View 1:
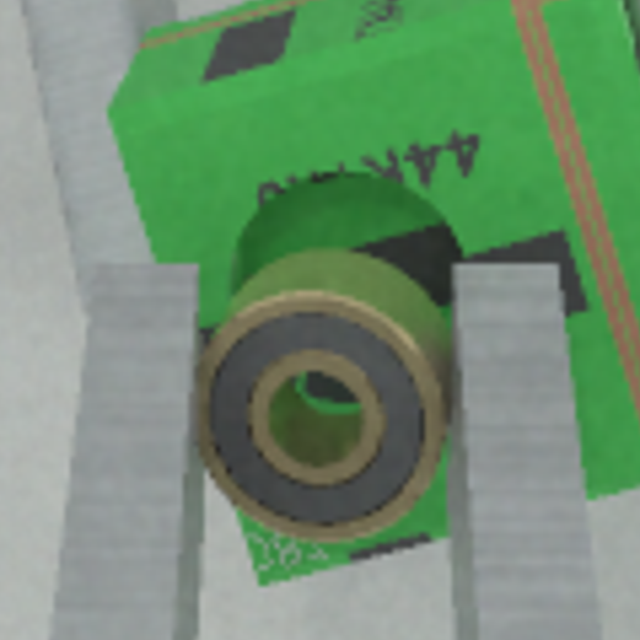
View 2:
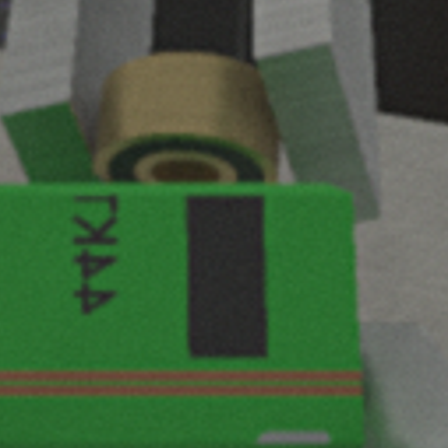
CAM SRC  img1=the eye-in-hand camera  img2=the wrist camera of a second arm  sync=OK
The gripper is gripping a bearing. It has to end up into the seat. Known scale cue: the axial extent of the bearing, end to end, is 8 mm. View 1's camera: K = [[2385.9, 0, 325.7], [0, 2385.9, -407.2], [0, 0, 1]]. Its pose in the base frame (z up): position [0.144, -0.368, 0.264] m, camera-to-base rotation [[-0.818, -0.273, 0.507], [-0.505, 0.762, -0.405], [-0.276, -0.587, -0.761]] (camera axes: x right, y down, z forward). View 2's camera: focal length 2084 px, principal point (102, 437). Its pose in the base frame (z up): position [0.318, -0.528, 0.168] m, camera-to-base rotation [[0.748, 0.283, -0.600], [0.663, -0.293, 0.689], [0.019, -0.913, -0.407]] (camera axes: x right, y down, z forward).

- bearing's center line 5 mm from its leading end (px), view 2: (190, 122)
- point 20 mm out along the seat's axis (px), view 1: (328, 415)
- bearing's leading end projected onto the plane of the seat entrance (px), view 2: (187, 270)
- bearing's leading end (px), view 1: (335, 369)
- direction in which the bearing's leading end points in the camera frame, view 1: [0.17, -0.08, 0.98]
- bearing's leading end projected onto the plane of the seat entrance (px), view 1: (344, 313)
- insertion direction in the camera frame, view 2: [0.00, 0.94, -0.34]
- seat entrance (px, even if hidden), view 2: (178, 262)
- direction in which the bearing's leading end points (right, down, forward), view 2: [-0.09, 0.95, -0.30]

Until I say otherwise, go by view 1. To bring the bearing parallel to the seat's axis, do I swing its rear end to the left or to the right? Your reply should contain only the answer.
right

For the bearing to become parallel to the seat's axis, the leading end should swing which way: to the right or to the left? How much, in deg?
left, 5.5°
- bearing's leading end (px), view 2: (185, 174)

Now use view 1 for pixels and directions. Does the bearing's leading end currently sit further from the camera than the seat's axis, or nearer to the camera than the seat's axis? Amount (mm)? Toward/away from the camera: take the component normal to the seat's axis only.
further, 1.8 mm

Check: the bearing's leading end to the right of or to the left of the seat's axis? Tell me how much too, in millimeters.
0.0 mm
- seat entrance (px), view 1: (348, 288)
